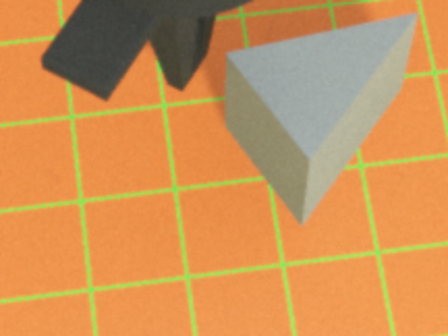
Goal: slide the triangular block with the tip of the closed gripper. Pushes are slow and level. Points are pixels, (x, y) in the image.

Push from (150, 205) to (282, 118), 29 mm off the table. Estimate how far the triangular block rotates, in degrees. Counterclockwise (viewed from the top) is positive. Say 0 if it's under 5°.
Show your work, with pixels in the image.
In the image, it goes mostly right.
The center of mass is at (314, 111). Projected to the push's height, it's at (315, 97).
The push's line passes through the center of mass.
Pushing right, through the center of mass, slides it with almost no turn.
Answer: 0
